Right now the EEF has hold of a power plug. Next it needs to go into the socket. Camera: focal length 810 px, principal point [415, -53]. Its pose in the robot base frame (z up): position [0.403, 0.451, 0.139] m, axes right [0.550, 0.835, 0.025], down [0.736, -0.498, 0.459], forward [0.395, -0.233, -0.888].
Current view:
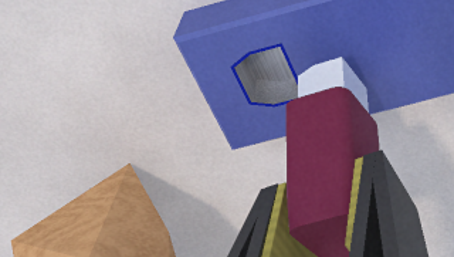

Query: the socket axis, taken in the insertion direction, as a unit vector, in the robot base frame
[0.00, 0.00, -1.00]

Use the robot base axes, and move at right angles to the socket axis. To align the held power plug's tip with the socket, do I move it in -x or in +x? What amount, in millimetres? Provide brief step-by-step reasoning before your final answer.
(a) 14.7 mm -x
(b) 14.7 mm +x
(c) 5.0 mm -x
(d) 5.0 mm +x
Move right ≈ -12.9 mm, along [0.71, 0.71, 0.00]
Move away from the camera ≈ 5.8 mm, along [0.71, -0.71, 0.00]
x: -12.9 × 0.71 + 5.8 × 0.71 = -5.0 mm
Answer: c

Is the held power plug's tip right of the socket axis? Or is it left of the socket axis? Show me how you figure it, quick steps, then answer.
Leading end at [330, 79], socket at [267, 78]
Gap along the axis ≈ 4.8 mm
Pushed straight in, it lands at [332, 65]
Its miss has a component of 61.9 px right
Scale that way ≈ 4.79 px/mm
Offset = 61.9 / 4.79 = 12.9 mm
Answer: right

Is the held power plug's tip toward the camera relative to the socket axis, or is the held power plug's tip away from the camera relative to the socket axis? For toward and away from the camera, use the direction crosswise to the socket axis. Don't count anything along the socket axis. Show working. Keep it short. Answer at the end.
Leading end at [330, 79], socket at [267, 78]
Gap along the axis ≈ 4.8 mm
Pushed straight in, it lands at [332, 65]
Its miss has a component of 22.7 px toward the camera
Scale that way ≈ 3.88 px/mm
Offset = 22.7 / 3.88 = 5.9 mm
Answer: toward

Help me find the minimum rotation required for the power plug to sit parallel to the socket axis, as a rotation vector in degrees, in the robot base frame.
[-7, -20, 0]

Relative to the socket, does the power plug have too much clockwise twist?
No.

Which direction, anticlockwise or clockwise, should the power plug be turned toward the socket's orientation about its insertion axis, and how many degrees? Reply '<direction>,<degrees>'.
clockwise,4

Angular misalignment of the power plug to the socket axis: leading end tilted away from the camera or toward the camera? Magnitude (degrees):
toward, 19°

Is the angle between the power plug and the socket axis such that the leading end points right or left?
left

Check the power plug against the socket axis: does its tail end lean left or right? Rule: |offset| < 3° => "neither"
right
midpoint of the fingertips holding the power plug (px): [339, 198]
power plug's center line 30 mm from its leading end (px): [338, 220]
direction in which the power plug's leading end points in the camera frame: [-0.12, -0.74, 0.67]
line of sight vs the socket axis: 37°
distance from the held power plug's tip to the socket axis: 14.2 mm
